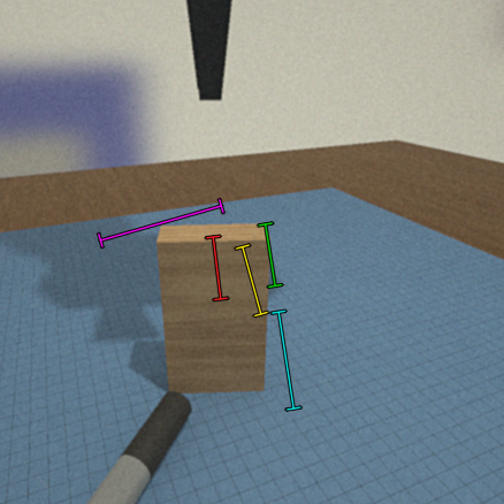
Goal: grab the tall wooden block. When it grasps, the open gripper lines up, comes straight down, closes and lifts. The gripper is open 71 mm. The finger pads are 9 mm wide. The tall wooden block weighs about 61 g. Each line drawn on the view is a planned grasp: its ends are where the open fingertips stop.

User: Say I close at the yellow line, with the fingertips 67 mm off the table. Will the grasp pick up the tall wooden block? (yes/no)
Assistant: yes
